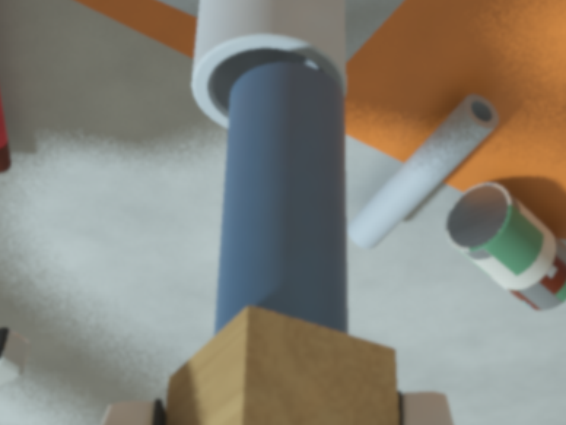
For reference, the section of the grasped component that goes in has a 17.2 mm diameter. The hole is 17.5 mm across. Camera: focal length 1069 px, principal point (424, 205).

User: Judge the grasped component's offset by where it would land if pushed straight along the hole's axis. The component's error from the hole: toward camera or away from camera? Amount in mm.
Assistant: Toward camera, 2 mm.
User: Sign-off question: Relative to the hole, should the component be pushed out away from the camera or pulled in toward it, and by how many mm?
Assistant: Out away from the camera, 2 mm
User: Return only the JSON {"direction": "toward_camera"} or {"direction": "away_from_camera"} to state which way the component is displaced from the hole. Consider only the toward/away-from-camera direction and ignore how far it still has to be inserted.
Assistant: {"direction": "toward_camera"}
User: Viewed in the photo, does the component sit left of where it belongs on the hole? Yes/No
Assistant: No
